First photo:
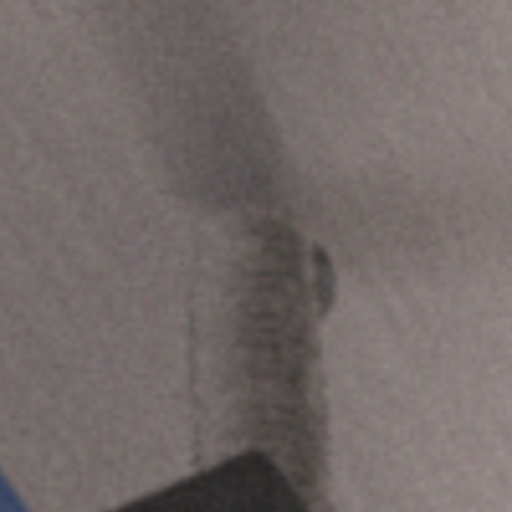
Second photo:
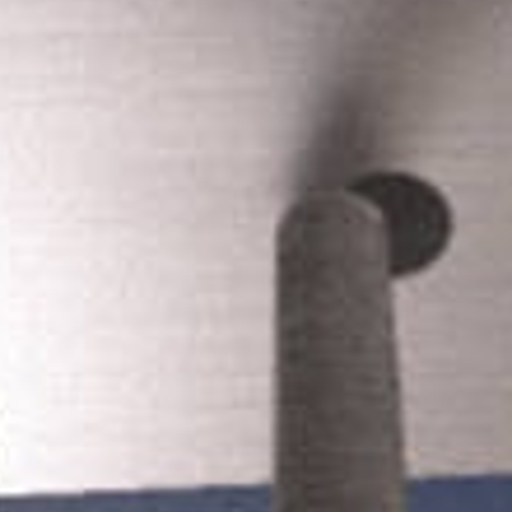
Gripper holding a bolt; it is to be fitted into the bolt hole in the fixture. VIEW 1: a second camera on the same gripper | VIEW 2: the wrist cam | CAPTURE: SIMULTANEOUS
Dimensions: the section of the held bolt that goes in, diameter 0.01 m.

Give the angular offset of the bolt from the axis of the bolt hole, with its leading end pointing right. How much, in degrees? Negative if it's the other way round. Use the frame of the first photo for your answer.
0

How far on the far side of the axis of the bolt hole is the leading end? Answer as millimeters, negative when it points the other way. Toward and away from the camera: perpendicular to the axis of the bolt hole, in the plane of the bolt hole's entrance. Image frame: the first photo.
-5.2

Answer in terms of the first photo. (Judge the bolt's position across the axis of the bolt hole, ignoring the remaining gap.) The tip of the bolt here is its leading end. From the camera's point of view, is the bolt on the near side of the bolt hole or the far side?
The near side.
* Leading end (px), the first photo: (253, 255)
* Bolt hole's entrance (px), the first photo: (266, 286)
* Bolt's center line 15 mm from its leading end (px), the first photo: (256, 369)
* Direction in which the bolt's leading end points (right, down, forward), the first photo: [-0.05, -0.46, 0.89]
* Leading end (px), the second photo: (331, 235)
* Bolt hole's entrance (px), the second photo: (388, 226)
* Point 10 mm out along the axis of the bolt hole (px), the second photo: (393, 291)
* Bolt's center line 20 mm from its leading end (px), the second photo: (336, 376)
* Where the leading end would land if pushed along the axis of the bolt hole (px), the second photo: (330, 214)
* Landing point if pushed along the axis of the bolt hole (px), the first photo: (252, 232)

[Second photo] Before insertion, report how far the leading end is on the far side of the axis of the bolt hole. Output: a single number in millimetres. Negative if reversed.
-1.5

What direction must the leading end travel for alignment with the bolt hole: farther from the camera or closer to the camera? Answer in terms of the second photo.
Farther
